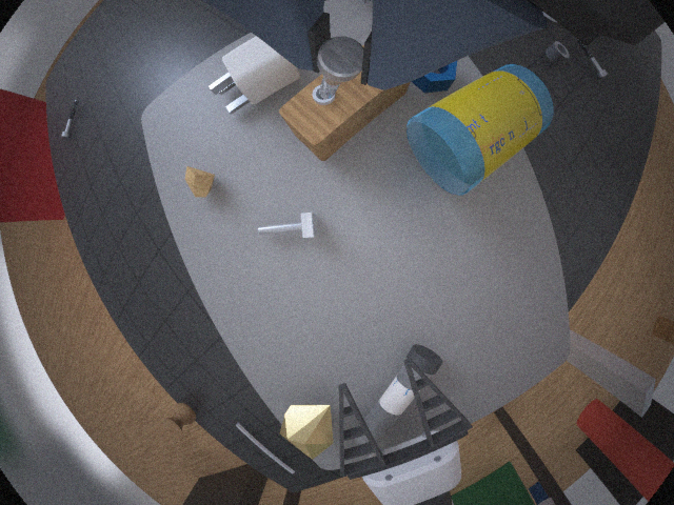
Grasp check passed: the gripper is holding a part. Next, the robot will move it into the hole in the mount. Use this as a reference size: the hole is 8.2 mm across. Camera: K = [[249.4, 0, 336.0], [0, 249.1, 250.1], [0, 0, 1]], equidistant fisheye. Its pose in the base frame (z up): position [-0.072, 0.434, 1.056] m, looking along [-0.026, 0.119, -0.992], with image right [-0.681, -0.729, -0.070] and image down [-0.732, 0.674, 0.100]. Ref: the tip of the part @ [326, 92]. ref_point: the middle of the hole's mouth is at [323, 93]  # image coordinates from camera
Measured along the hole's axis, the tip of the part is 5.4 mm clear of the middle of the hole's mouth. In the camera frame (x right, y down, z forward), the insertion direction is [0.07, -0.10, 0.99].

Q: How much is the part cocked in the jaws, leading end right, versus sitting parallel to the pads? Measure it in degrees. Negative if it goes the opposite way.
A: -17
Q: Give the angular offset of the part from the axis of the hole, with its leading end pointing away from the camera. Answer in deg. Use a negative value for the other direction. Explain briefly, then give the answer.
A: Leading end at [326, 92]
50 mm back along its center line: [342, 56]
If it were straight, that would be at [311, 23]
The difference has a component of 32.3 px toward the camera
At about 2.04 px/mm, that's 32.3 / 2.04 = 15.8 mm
Its top leans asin(15.8 / 50) = 18° that way, so its leading end points away from the camera
Answer: 18
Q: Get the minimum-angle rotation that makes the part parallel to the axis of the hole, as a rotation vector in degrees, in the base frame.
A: [3, 20, 0]
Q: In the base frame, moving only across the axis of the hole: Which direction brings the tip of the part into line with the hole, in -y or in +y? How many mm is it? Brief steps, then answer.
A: Move right ≈ -1.7 mm, along [-0.53, -0.85, 0.00]
Move away from the camera ≈ 2.9 mm, along [0.85, -0.53, 0.00]
y: -1.7 × -0.85 + 2.9 × -0.53 = -0.1 mm
Answer: -y, 0.1 mm
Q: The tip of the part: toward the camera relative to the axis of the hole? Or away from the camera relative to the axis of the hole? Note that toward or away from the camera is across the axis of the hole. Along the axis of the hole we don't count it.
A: Toward
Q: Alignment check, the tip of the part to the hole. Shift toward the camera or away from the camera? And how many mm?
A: Away, 2.9 mm
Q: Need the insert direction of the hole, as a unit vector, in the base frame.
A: [0.00, 0.00, -1.00]
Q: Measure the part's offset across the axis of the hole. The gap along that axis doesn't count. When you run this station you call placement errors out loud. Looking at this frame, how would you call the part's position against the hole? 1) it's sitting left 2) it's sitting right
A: 2
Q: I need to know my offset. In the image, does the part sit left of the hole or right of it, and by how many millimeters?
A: Right of it, 1.7 mm
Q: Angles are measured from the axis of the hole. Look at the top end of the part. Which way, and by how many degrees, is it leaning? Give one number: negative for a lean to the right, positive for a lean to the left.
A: -8°
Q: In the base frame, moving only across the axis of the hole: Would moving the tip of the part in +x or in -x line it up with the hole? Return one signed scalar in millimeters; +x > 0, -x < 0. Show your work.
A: Move right ≈ -1.7 mm, along [-0.53, -0.85, 0.00]
Move away from the camera ≈ 2.9 mm, along [0.85, -0.53, 0.00]
x: -1.7 × -0.53 + 2.9 × 0.85 = 3.4 mm
Answer: 3.4
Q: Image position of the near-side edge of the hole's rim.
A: [325, 99]
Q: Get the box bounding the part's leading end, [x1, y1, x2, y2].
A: [319, 85, 334, 99]
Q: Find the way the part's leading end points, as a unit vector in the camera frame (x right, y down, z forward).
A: [-0.13, -0.38, 0.92]
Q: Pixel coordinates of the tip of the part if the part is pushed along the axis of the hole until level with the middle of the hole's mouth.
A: [327, 96]
